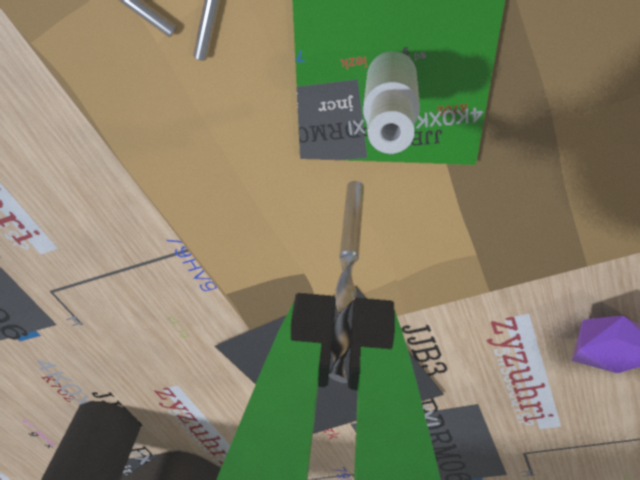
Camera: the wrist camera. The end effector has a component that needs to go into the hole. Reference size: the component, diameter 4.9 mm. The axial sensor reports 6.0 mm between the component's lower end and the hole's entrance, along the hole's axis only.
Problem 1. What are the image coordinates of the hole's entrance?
[391, 132]

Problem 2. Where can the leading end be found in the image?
[355, 186]

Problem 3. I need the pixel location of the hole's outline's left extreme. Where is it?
[381, 132]

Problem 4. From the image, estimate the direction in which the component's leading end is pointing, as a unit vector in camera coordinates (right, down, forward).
[0.11, -0.75, 0.65]

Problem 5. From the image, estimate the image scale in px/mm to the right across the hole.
3.7

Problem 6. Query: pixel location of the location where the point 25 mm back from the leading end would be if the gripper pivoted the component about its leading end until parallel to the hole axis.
[349, 239]

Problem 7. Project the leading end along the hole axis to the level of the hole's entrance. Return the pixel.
[356, 175]

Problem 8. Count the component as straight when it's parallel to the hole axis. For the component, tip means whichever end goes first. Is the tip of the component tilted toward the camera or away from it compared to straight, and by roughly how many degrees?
Toward the camera, 12°

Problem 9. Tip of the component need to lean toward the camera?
No

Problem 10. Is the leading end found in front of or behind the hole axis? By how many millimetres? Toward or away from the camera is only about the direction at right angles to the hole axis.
14 mm behind

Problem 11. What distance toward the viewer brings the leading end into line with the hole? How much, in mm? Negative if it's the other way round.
+14
